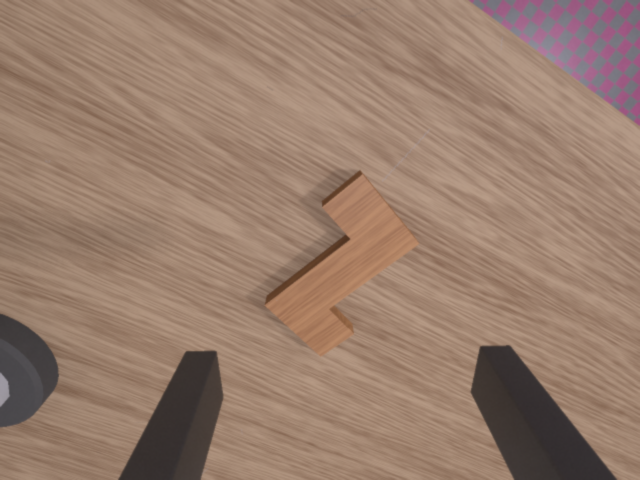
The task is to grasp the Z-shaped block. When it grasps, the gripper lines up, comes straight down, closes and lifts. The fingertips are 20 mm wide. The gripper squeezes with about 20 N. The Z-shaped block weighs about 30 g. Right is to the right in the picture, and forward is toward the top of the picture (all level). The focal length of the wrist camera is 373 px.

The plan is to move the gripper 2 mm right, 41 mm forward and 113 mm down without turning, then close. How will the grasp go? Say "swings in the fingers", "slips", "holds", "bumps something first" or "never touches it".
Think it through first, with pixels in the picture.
Open fingertips: [262, 168] and [409, 167]
Their height above the table: 5 mm
Way in: clear.
The fingers overlap it by 6 mm from their tips.
They meet a corner or a slope.
That's too steep for friction to hold.
Answer: slips

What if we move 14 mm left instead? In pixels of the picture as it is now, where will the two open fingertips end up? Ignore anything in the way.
[177, 375] and [432, 371]

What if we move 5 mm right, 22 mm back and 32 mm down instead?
[255, 359] and [448, 355]

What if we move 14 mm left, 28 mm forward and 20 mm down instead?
[182, 269] and [423, 265]

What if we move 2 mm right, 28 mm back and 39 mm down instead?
[251, 360] and [433, 356]

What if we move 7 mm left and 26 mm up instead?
[168, 450] and [486, 443]

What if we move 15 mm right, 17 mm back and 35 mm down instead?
[279, 345] and [471, 341]

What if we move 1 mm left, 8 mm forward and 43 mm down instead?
[239, 285] and [434, 281]

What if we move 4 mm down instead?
[222, 367] and [470, 362]
